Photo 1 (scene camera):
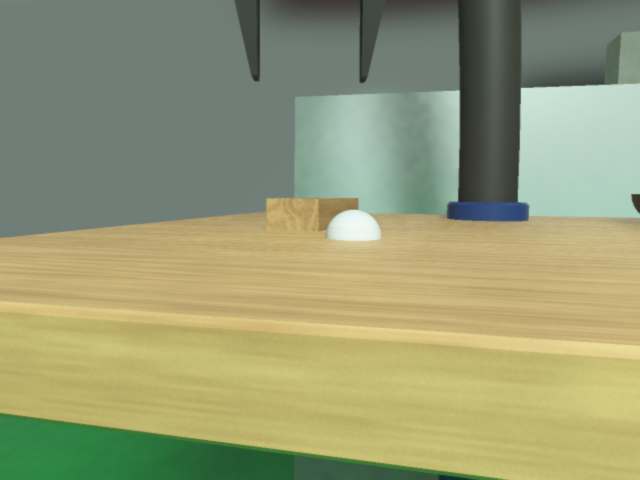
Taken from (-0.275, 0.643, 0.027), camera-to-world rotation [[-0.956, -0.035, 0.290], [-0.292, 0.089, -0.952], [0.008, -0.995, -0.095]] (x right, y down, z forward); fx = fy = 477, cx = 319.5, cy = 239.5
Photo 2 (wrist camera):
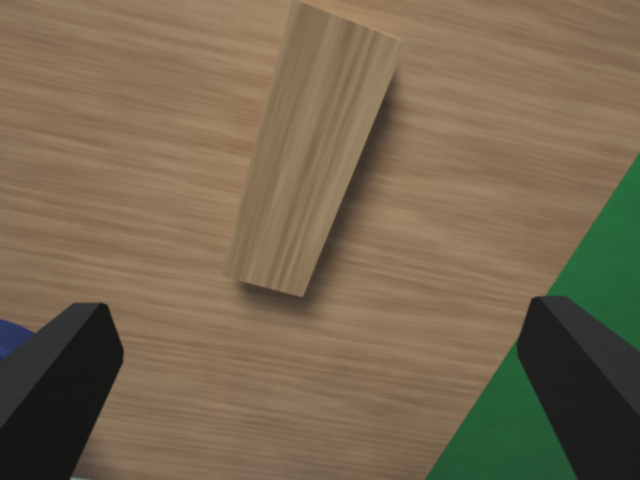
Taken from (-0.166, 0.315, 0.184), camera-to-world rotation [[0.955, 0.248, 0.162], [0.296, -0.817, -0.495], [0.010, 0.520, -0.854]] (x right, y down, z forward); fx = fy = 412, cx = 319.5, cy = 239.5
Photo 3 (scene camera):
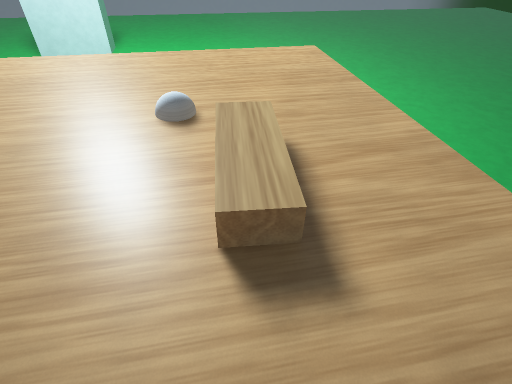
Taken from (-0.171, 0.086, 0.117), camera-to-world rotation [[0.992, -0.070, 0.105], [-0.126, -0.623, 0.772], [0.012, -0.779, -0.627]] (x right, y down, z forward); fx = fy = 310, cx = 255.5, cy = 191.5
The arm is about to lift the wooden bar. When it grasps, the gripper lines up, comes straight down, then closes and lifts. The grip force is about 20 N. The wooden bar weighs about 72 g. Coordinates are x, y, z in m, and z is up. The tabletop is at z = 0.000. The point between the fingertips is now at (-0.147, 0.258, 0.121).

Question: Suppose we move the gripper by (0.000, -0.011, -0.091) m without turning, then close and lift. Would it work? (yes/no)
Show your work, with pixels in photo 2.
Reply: Open fingertips: (207, 190) and (412, 187)
Their height above the table: 0.030 m
Way in: clear.
Between the pads: nothing. They close 0.006 m short of it.
Answer: no
